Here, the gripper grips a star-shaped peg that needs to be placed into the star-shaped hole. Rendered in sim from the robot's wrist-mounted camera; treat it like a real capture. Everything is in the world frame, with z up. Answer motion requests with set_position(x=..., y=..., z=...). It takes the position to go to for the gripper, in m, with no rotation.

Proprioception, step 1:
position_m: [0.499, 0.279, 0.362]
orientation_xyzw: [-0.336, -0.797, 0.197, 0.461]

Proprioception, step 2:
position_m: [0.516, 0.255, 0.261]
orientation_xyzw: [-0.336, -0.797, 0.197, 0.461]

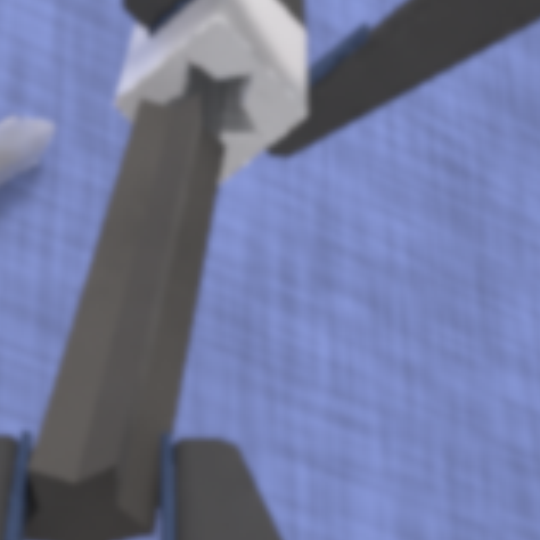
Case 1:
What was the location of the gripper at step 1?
[0.499, 0.279, 0.362]
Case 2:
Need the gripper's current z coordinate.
0.261 m
